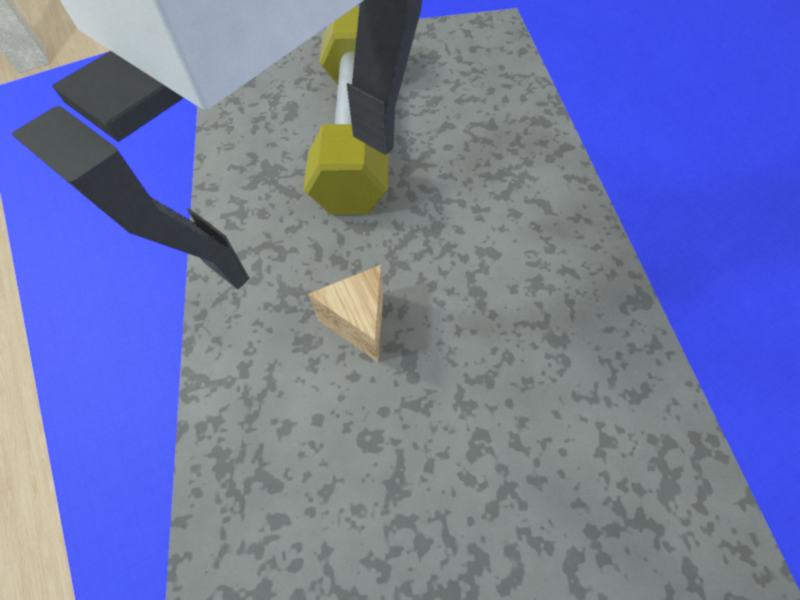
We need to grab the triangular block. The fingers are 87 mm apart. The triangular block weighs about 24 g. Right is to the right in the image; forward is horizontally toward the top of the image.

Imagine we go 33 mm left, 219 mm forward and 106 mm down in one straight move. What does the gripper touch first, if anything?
The dumbbell
